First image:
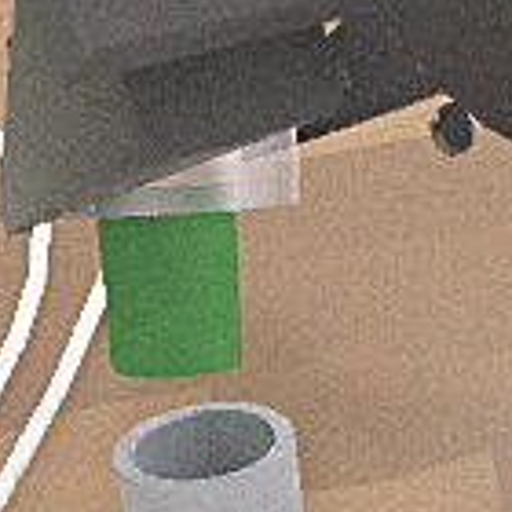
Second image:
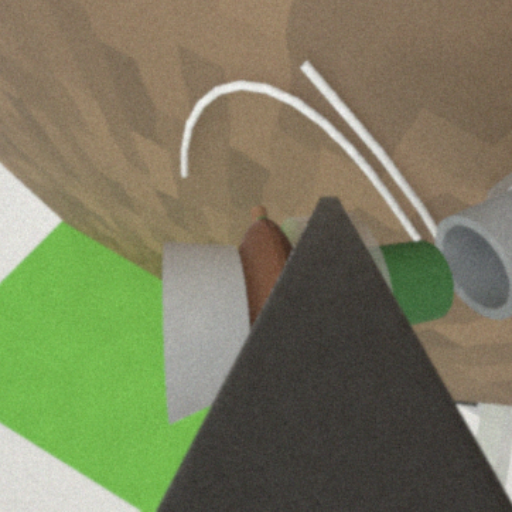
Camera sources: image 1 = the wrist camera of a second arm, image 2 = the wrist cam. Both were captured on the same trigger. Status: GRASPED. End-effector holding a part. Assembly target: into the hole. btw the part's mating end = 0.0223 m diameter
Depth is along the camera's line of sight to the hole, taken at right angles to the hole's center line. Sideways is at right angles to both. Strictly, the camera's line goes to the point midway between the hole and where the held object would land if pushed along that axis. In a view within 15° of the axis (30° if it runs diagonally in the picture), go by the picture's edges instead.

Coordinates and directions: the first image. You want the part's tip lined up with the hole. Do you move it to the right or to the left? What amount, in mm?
Right, 2.1 mm

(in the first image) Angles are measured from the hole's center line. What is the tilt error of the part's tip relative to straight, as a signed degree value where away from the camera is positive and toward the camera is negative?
-13.1°

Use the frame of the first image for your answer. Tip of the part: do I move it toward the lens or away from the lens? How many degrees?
Away from the lens, 13.1°

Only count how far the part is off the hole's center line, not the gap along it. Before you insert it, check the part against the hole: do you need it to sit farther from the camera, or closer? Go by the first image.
Closer

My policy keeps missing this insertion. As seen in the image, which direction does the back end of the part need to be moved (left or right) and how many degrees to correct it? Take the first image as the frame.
Left, 5.5 degrees

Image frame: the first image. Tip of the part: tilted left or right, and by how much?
Left by 5.5°
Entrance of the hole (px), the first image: [203, 442]
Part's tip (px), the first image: [177, 366]
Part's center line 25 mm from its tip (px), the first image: [165, 205]
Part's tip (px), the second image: [429, 277]
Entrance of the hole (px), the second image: [472, 266]
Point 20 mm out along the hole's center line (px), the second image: [418, 294]
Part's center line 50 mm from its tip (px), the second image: [258, 309]
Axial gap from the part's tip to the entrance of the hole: 13.4 mm
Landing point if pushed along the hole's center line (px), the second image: [463, 260]
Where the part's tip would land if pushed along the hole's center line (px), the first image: [190, 438]
